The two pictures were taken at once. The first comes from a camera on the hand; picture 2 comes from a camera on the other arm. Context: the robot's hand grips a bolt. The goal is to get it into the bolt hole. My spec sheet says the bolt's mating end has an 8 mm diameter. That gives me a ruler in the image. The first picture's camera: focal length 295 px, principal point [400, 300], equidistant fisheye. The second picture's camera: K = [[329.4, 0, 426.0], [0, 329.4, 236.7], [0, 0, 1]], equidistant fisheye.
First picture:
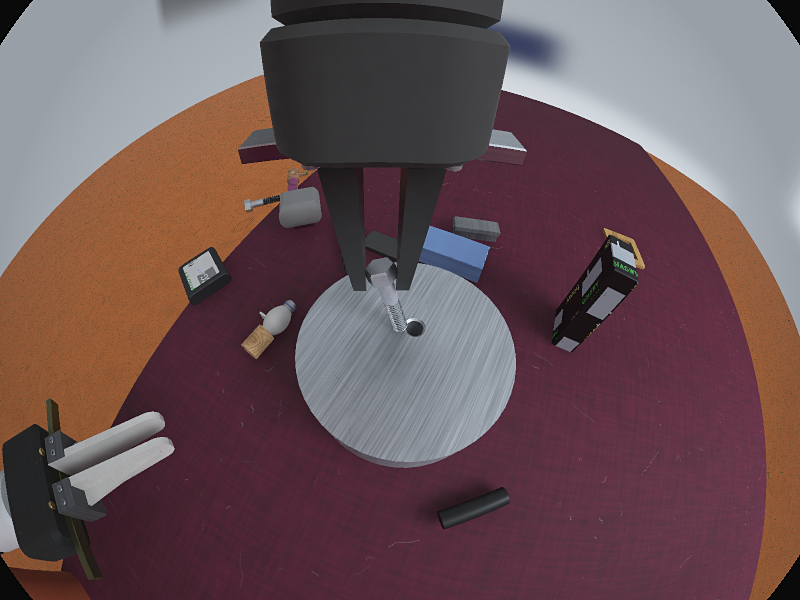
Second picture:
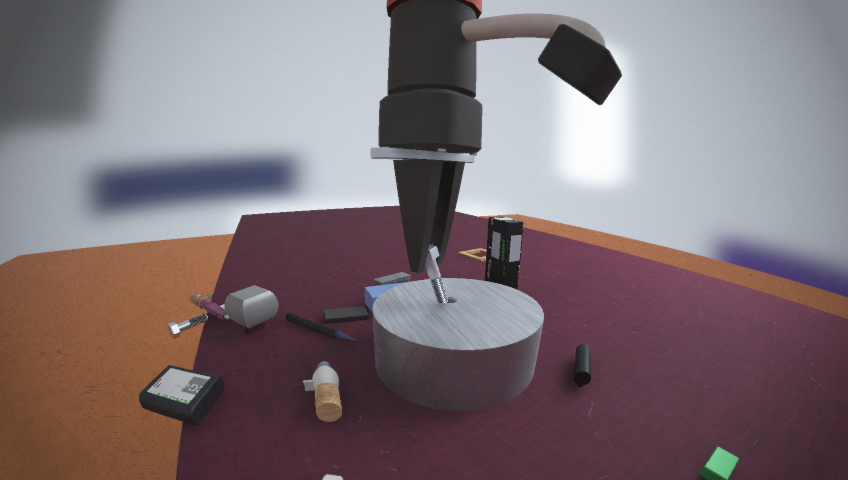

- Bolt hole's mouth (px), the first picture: [414, 327]
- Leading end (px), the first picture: [400, 326]
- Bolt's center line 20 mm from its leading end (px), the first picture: [390, 299]
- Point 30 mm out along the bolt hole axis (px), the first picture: [420, 293]
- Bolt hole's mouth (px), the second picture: [449, 299]
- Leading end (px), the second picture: [442, 301]
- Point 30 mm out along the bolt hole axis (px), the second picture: [450, 259]
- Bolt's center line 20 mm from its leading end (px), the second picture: [434, 276]
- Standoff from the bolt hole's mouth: 1 mm
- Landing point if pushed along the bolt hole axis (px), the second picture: [442, 303]
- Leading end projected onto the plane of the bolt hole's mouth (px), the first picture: [400, 327]
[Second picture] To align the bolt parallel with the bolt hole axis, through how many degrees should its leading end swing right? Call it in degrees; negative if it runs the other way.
-17
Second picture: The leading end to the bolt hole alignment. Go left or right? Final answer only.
Right
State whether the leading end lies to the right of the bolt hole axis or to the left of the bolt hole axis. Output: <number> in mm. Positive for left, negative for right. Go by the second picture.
4
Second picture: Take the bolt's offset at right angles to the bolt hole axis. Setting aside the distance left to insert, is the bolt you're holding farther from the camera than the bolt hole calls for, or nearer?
Nearer
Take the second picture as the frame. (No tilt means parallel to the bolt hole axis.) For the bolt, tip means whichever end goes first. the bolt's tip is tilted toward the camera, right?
no
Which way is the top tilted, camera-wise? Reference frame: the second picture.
Toward the camera.
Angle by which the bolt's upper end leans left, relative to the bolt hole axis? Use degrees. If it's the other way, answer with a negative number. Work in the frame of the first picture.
17
